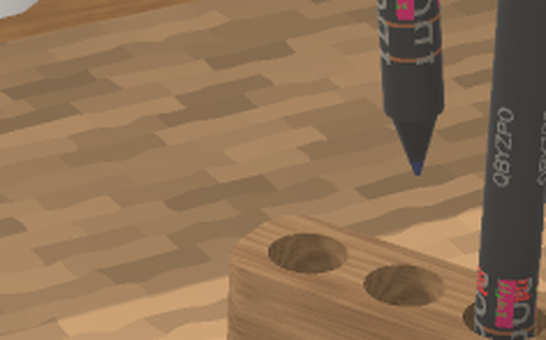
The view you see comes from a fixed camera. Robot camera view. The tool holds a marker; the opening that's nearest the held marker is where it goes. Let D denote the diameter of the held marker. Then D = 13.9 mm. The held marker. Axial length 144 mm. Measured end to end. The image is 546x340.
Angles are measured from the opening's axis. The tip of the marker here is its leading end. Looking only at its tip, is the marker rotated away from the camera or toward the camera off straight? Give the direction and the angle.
Away from the camera, 2.9°
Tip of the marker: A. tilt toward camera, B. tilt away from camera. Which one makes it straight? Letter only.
A
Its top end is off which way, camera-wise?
Toward the camera.
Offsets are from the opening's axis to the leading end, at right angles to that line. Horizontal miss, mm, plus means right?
1.4 mm
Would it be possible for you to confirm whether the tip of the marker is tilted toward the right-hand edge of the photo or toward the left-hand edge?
It is tilted toward the right-hand edge.
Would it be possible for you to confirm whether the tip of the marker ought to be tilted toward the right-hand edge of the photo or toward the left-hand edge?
It ought to be tilted toward the left-hand edge.
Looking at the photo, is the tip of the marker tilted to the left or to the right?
To the right.
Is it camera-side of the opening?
No.
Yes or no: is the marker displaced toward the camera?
No
